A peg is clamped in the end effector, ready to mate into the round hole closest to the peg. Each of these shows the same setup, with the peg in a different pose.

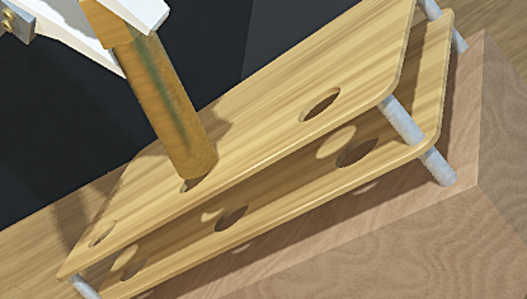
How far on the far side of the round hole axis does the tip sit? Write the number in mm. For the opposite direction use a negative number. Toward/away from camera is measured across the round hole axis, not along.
-1.6
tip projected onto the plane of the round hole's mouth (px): (204, 172)

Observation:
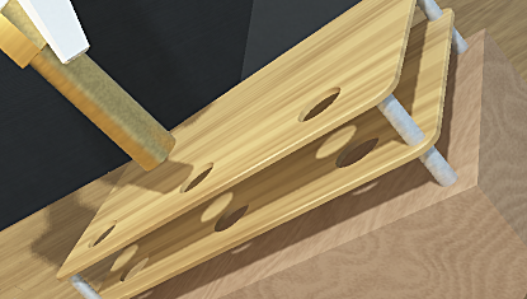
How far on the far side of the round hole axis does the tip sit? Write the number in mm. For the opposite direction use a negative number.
-1.2
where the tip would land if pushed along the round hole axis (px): (188, 185)

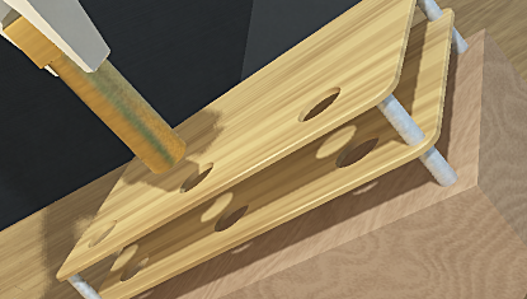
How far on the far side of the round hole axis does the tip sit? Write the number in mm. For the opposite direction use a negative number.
-1.0
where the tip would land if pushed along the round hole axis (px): (191, 182)
